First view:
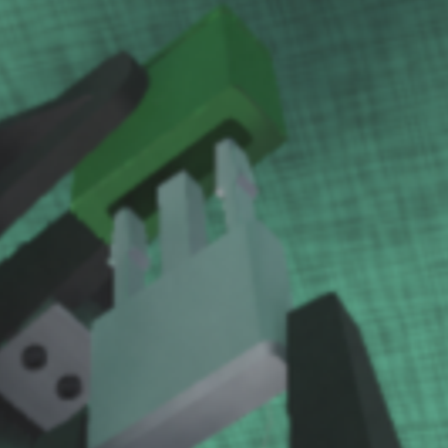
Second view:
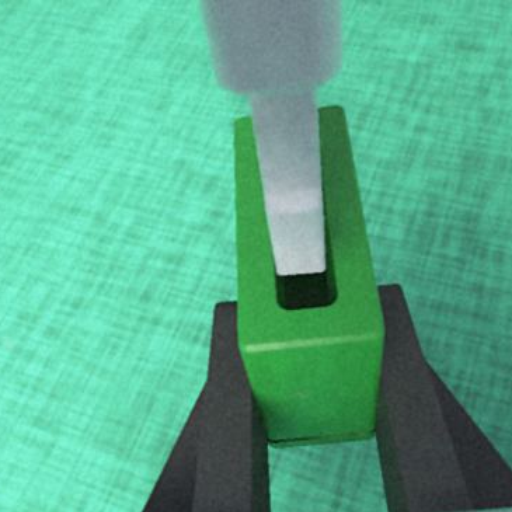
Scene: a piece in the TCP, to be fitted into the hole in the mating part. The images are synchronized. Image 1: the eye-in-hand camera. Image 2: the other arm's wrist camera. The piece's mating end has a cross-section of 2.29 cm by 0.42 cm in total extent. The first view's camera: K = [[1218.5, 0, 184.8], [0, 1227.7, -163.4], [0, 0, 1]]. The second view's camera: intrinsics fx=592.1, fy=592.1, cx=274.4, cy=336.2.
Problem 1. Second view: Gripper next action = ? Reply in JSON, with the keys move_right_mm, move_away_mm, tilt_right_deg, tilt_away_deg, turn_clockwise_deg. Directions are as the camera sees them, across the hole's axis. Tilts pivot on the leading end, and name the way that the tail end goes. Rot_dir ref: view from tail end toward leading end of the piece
{"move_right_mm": -0.1, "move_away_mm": -0.1, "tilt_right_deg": 0, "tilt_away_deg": 0, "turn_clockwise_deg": -2}

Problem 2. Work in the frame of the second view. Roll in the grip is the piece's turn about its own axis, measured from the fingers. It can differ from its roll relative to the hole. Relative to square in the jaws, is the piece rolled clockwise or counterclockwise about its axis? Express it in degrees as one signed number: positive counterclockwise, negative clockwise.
7
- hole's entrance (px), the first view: x=178, y=175
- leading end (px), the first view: x=180, y=186
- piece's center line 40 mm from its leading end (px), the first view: x=194, y=415
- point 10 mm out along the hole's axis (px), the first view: x=181, y=221
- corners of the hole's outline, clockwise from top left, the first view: x=101, y=209, x=231, y=114, x=256, y=139, x=127, y=233
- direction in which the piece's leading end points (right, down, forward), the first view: [-0.04, -0.37, 0.93]
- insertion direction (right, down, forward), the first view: [-0.04, -0.37, 0.93]
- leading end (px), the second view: x=296, y=188
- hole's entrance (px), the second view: x=298, y=209
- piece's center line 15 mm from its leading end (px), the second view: x=281, y=40
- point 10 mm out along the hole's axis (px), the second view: x=289, y=126
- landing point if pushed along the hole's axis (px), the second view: x=298, y=208
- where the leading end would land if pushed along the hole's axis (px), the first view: x=179, y=174
